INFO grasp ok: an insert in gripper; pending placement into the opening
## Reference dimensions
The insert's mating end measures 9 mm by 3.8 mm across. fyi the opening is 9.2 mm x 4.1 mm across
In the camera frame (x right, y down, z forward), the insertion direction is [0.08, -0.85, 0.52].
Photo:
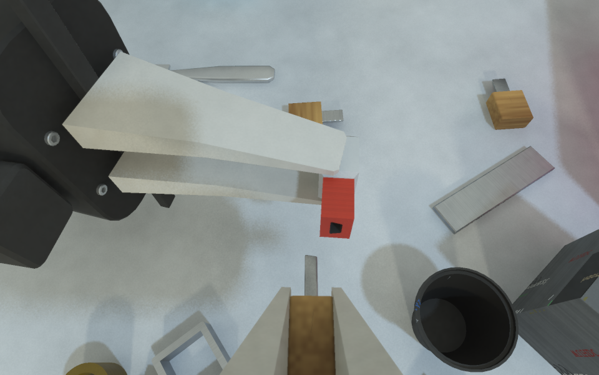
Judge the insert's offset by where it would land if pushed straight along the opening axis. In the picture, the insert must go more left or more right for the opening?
More right
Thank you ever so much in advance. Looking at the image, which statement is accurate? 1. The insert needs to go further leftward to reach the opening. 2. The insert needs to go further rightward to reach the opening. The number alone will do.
2
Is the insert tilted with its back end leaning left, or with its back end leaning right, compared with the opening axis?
Right
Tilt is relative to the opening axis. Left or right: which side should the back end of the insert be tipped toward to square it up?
Left
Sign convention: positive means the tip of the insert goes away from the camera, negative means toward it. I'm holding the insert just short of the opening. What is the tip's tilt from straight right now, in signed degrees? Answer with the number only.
4
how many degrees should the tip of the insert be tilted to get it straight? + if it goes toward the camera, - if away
+4°
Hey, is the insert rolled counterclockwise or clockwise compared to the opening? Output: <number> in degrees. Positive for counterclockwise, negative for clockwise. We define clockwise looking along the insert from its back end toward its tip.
0
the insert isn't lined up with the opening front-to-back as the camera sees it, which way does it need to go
back, away from the camera
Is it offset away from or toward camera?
Toward
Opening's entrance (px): (335, 228)
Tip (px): (311, 260)
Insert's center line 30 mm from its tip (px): (311, 367)
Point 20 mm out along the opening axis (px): (333, 287)
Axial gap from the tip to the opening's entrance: 13.3 mm
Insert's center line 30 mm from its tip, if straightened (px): (303, 368)
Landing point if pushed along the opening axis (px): (313, 222)
